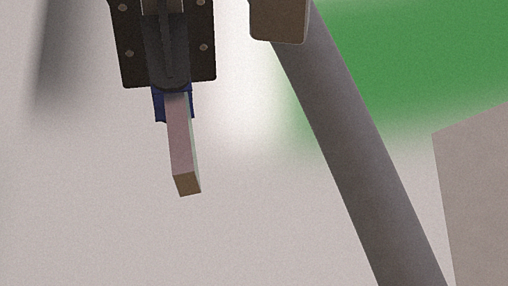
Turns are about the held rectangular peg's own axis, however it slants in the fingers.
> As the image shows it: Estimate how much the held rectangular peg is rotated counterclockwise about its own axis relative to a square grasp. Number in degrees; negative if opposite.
9
